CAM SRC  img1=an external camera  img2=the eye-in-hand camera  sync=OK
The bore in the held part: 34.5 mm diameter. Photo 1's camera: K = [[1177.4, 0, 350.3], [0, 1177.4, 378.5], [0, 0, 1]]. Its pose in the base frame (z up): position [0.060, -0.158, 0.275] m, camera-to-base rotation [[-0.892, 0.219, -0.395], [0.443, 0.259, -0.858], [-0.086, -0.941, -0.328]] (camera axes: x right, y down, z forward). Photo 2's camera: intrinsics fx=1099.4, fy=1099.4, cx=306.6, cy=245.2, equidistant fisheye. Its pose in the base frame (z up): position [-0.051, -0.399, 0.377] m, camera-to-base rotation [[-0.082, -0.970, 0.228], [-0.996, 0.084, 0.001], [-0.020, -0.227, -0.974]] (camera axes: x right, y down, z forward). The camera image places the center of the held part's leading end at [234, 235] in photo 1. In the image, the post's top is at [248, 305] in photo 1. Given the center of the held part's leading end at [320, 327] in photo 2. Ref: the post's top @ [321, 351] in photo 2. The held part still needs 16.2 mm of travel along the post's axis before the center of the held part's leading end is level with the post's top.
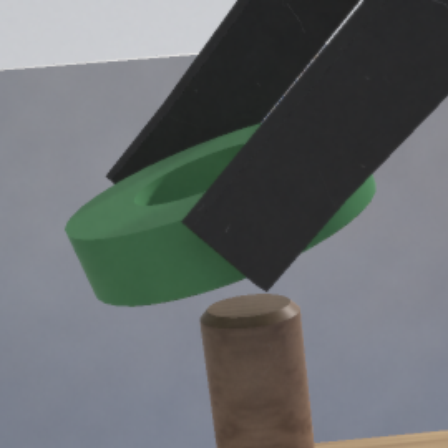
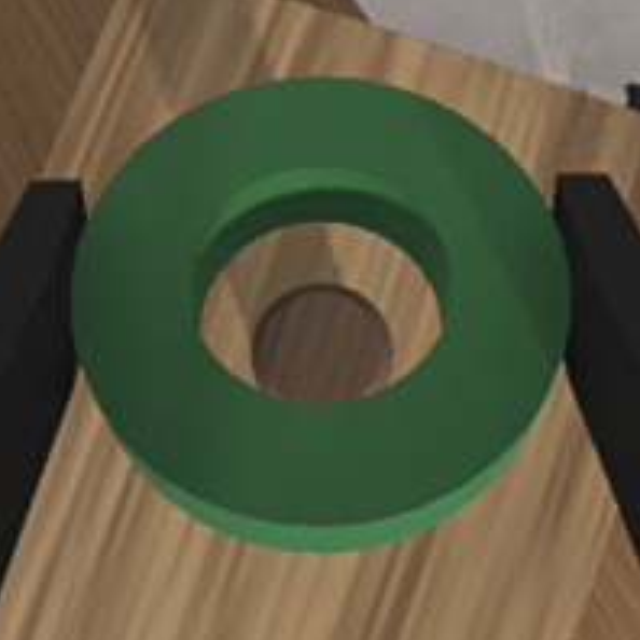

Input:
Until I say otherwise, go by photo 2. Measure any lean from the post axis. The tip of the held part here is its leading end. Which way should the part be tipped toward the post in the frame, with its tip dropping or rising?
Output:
rising
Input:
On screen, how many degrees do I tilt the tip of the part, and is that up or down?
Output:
15°, up
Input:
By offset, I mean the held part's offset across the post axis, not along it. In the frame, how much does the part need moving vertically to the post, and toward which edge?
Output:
1.3 mm, toward the bottom edge
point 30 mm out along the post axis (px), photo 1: [233, 172]
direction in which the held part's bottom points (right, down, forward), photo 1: [0.33, 0.86, 0.40]
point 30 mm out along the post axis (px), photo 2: [320, 320]
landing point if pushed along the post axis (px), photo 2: [321, 342]
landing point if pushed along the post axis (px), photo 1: [243, 306]
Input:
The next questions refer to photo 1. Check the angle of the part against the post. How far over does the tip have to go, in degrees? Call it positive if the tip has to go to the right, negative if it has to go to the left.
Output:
-15°
